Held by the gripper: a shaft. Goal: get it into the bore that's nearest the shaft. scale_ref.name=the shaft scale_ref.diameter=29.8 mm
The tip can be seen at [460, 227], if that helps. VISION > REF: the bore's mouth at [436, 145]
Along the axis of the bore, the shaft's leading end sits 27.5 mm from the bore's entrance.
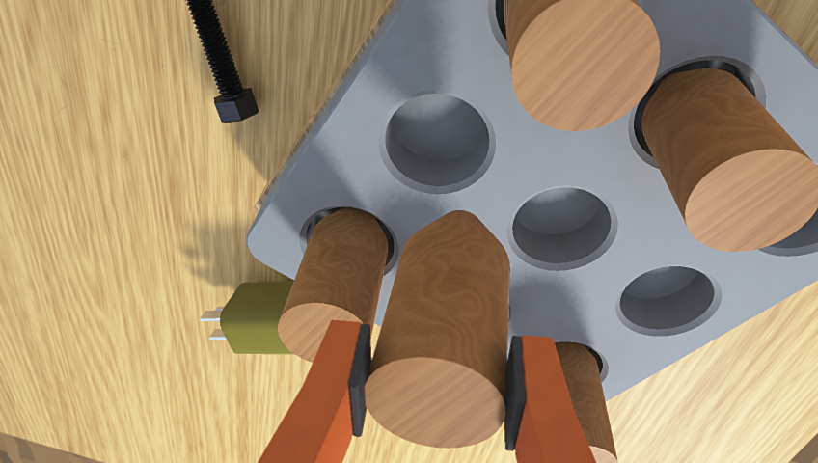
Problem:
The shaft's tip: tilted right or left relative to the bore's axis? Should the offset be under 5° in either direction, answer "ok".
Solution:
ok

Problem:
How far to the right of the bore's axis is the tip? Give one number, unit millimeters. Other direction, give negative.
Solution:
9.4

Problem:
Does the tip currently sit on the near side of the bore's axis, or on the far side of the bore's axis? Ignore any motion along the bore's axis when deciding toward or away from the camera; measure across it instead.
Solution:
Far side

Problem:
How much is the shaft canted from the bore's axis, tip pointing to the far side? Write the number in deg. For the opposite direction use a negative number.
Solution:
2

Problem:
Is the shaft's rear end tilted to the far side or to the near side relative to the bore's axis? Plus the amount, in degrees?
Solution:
2° to the near side

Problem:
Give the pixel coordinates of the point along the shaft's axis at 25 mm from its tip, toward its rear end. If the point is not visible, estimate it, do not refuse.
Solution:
[452, 282]

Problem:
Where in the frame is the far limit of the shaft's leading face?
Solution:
[459, 244]

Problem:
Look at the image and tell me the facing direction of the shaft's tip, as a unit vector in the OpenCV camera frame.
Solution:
[0.16, -0.59, 0.79]

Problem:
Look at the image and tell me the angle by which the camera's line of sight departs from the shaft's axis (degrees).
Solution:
36

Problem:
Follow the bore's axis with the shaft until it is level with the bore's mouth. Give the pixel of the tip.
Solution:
[462, 178]
